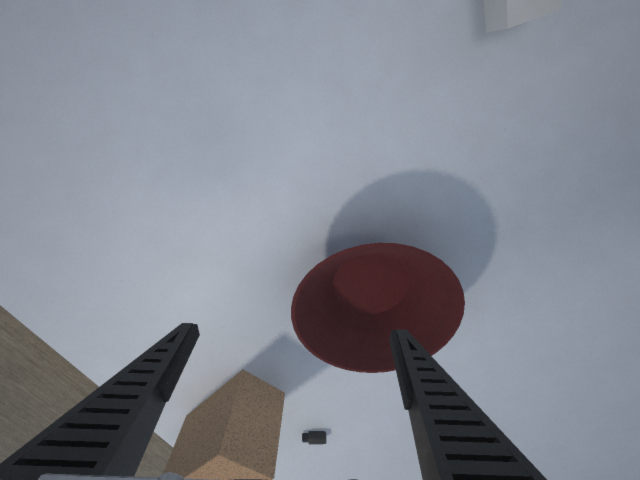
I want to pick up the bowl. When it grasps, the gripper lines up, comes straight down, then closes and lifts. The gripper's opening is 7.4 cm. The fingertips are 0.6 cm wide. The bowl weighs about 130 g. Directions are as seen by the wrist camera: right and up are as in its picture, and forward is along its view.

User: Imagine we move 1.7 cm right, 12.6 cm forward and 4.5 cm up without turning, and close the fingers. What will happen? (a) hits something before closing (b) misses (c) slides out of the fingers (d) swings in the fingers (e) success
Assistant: a

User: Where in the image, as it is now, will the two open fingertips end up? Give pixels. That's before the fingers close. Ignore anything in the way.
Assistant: (282, 226) and (375, 229)

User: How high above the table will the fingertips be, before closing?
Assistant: 2.9 cm

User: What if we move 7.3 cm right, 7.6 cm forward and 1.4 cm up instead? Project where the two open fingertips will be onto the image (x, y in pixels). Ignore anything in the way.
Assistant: (361, 271) and (478, 275)

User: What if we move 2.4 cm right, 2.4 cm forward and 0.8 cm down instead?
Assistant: (269, 332) and (429, 337)

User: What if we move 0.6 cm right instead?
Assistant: (214, 328) and (405, 334)

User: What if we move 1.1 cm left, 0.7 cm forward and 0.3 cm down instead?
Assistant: (178, 330) and (358, 335)
